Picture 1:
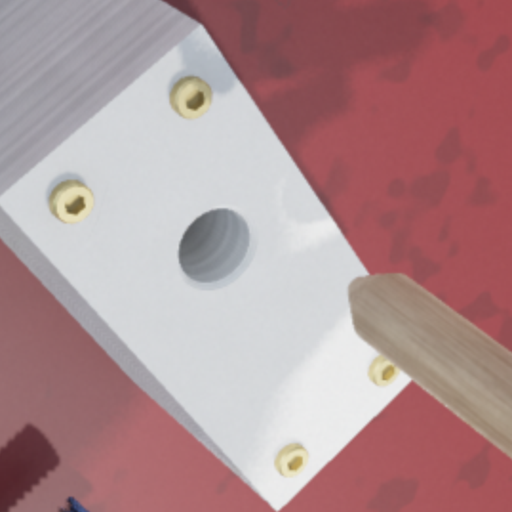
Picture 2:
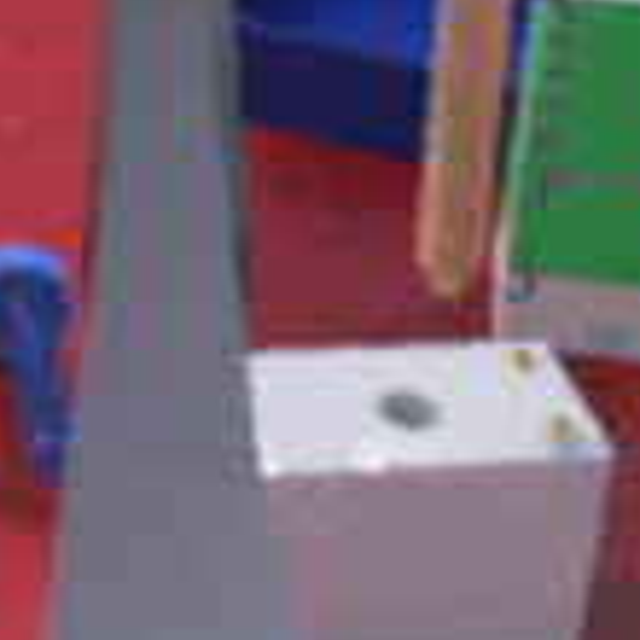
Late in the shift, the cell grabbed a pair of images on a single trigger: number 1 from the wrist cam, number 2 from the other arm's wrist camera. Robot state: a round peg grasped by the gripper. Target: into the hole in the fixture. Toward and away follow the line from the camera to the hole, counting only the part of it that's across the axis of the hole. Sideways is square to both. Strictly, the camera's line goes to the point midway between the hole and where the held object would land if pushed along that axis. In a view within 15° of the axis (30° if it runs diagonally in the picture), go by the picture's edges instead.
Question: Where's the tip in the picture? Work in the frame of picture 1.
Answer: [357, 287]

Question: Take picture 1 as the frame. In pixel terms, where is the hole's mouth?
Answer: [217, 248]

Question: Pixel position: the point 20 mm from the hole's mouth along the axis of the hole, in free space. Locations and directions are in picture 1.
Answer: [317, 322]

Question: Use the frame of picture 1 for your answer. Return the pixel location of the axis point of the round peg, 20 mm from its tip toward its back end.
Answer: [475, 377]

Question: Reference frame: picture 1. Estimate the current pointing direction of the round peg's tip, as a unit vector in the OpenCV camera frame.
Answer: [-0.68, -0.47, 0.57]

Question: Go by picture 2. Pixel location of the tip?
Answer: [447, 292]

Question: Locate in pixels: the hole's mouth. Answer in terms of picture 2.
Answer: [412, 407]

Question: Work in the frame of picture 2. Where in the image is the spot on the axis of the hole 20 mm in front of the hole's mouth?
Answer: [430, 274]

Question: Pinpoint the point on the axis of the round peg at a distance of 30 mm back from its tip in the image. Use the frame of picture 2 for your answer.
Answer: [468, 70]

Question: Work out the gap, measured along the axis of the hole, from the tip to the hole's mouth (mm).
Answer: 20.6 mm

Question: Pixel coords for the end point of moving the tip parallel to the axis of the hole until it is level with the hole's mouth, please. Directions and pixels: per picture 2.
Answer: [426, 431]

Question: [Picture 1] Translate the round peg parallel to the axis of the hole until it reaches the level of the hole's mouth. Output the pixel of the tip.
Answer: [252, 212]

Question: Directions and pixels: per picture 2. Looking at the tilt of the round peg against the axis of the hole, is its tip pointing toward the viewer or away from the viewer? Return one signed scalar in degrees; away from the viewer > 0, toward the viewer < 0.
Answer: 0

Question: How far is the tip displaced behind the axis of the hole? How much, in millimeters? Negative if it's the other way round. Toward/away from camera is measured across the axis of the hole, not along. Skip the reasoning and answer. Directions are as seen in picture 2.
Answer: -5.1

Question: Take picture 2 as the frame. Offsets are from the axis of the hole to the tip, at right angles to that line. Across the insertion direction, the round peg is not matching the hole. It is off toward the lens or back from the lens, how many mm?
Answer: Toward the lens, 5.1 mm.

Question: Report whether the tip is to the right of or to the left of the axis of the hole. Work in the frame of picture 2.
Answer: right

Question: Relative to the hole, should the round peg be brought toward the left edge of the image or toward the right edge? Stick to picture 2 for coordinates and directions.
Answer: It should be brought toward the left edge.

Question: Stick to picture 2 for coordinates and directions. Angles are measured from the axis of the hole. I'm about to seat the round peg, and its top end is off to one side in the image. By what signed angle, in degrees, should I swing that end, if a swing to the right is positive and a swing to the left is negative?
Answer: 2°

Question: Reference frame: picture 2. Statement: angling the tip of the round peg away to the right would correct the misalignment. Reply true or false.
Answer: false

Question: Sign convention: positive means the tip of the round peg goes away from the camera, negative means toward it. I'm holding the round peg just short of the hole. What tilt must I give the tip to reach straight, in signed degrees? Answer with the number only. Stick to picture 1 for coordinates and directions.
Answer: 2

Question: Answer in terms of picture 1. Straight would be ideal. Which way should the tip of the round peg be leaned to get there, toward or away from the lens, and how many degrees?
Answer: Away from the lens, 2°
